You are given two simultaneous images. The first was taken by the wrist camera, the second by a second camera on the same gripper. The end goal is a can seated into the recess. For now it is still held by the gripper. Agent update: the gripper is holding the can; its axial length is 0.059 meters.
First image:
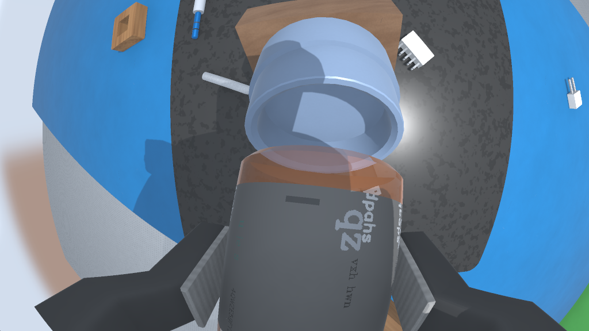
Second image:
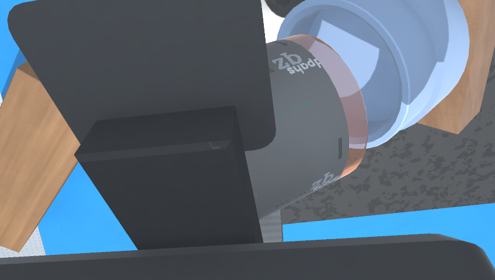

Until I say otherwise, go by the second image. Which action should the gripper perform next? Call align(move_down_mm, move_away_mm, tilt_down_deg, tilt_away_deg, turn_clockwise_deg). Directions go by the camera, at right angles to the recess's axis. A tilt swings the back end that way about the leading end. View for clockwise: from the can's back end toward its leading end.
align(-4.8, 5.8, 11, -5, 0)
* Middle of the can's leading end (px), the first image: (322, 173)
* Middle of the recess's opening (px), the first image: (324, 139)
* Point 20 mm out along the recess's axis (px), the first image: (322, 189)
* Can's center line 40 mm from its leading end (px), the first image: (303, 303)
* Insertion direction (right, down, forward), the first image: [0.09, -0.89, 0.45]
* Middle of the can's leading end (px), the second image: (316, 107)
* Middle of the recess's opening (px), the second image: (330, 80)
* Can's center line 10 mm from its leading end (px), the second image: (291, 116)
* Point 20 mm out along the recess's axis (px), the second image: (294, 104)
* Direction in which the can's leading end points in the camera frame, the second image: [0.87, -0.35, 0.35]
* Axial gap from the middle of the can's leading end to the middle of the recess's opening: 17 mm
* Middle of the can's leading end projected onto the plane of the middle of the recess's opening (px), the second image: (348, 85)
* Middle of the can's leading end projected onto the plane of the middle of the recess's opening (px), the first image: (323, 127)
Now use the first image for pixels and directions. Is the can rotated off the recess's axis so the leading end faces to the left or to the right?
Right
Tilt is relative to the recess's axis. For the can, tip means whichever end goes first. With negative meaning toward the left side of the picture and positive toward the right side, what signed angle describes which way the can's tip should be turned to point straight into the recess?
-4°
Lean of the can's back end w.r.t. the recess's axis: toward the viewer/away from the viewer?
Away
